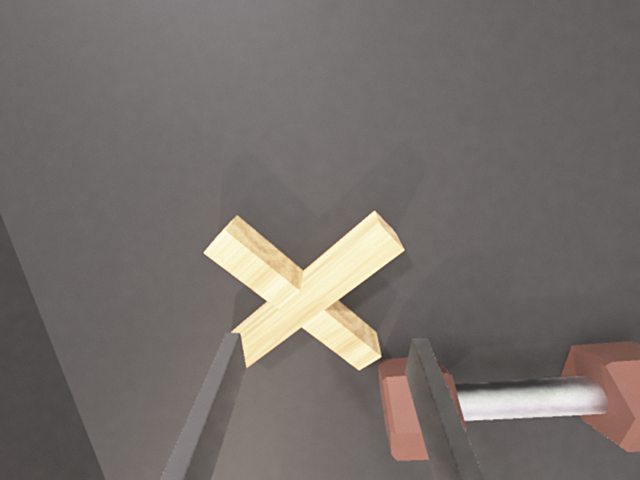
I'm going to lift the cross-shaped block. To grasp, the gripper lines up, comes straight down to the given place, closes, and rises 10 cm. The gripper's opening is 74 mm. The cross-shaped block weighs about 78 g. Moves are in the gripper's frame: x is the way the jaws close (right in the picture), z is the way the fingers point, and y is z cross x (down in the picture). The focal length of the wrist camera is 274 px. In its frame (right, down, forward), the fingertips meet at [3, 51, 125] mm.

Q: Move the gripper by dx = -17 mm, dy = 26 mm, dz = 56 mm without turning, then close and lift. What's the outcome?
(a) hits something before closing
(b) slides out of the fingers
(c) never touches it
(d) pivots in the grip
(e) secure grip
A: e
